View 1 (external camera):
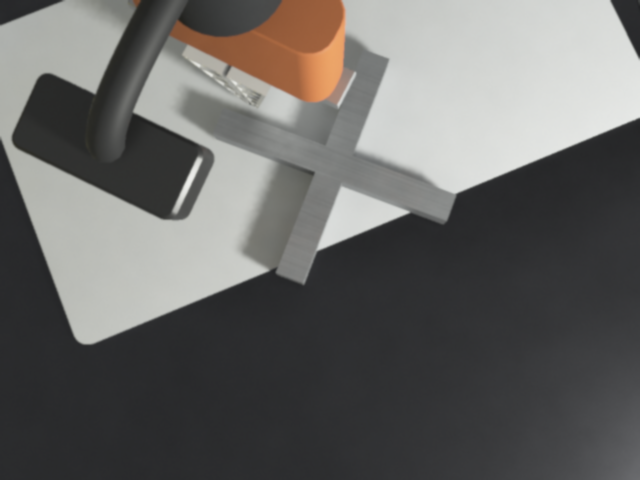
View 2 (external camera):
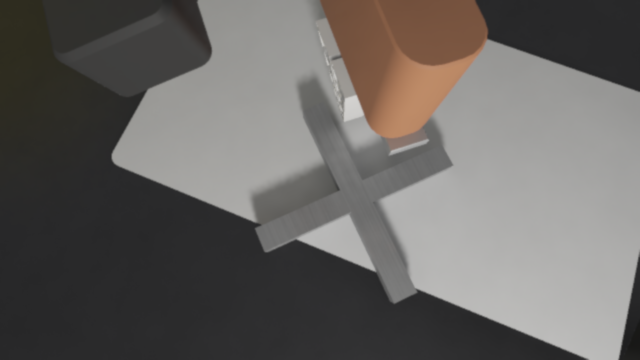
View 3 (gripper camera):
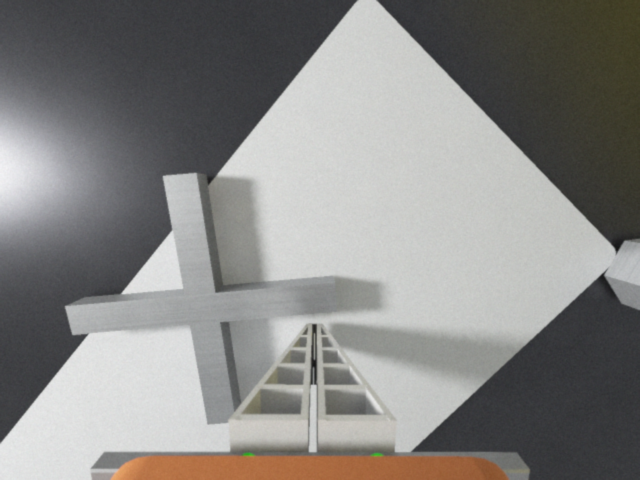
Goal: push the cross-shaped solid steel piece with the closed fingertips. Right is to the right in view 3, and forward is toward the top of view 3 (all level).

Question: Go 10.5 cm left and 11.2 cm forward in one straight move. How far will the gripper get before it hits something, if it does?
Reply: About 1.0 cm
